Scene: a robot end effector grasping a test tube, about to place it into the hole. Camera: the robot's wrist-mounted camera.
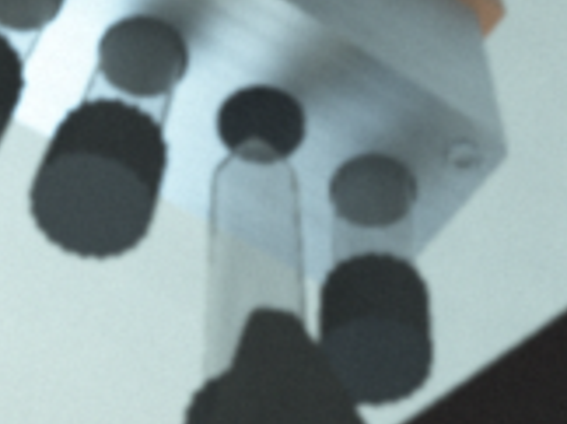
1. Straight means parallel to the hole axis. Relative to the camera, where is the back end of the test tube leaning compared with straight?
Toward the camera
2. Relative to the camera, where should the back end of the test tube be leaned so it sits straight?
Away from the camera
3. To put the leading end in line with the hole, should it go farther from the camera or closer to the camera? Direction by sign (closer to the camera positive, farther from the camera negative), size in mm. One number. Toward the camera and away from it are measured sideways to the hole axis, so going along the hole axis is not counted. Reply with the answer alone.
+0.8
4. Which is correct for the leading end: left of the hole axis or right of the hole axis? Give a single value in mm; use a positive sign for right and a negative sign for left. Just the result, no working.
-0.5
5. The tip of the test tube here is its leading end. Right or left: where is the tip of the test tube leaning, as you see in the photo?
left
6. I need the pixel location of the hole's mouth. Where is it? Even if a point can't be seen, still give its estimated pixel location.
(260, 125)
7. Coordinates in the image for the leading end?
(254, 147)
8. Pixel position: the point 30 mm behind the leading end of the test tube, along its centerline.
(255, 271)
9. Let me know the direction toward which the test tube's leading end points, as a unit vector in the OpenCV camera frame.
[0.05, -0.64, 0.77]
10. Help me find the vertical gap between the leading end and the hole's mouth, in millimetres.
5.2 mm
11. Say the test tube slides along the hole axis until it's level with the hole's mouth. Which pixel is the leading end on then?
(256, 129)
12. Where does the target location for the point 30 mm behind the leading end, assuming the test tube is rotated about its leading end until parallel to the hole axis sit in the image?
(235, 275)
